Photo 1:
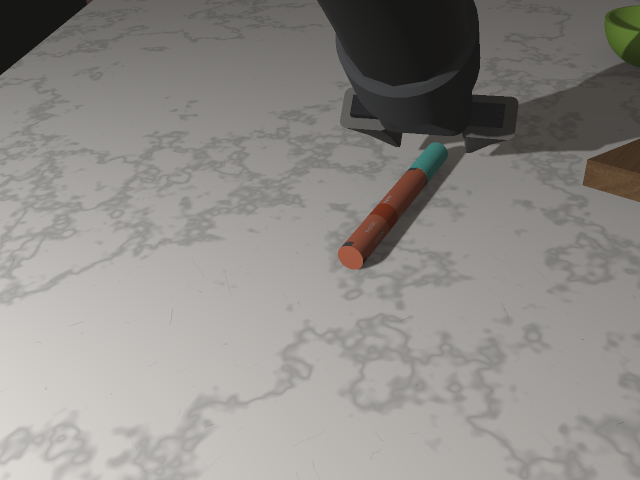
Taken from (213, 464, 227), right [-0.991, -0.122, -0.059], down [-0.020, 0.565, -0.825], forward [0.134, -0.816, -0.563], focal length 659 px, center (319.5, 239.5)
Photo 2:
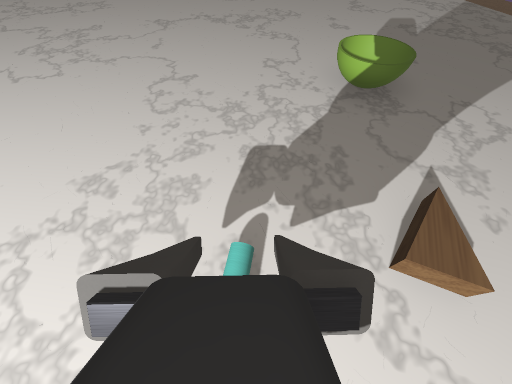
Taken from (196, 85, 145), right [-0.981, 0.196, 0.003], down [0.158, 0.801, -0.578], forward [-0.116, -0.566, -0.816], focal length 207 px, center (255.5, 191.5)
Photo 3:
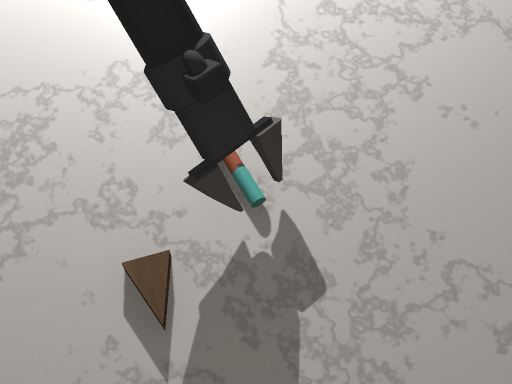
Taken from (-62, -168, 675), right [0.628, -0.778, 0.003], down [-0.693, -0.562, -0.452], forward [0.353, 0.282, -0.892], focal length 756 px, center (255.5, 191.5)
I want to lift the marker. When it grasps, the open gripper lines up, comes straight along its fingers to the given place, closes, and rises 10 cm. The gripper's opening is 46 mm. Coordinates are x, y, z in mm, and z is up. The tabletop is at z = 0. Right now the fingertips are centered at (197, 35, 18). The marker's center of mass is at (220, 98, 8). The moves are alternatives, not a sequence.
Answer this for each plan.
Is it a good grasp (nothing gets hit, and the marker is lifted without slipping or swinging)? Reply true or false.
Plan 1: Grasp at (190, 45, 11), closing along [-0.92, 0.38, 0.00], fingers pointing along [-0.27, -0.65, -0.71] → true
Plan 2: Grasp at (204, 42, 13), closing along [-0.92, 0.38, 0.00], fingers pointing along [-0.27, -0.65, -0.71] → true
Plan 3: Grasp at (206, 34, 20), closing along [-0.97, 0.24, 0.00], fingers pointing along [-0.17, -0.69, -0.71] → false
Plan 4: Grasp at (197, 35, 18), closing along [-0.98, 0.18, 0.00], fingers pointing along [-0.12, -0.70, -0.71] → false
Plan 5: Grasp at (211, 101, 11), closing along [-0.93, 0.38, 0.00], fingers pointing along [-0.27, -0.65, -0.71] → true
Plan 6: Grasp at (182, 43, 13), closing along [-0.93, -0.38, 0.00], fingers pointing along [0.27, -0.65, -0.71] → false
